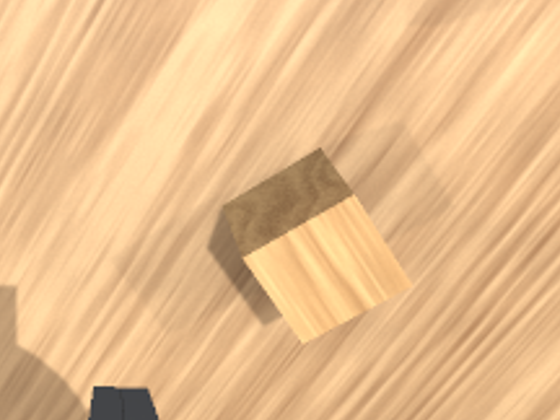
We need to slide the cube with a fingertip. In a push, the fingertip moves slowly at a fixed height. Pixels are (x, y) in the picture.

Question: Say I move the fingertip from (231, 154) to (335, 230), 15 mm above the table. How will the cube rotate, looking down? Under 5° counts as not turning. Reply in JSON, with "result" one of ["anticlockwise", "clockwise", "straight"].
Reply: {"result": "clockwise"}
